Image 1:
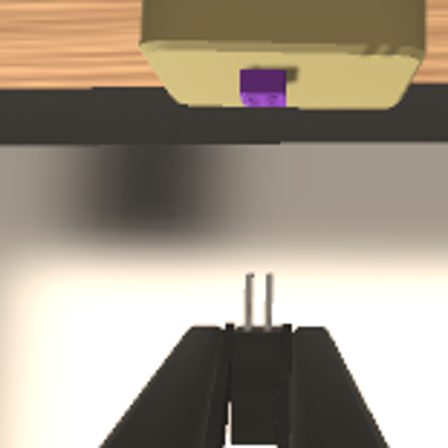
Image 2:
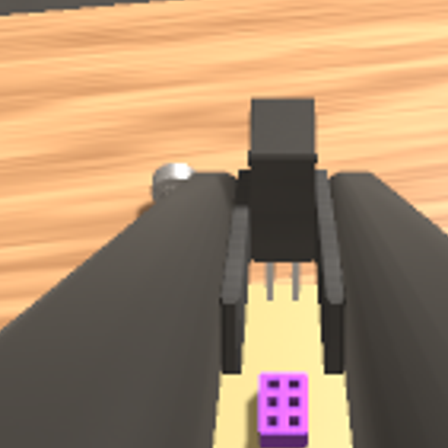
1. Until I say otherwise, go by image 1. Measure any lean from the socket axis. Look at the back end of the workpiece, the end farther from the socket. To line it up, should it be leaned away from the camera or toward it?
Toward it
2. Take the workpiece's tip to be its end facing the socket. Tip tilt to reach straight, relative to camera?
3° away from the camera.
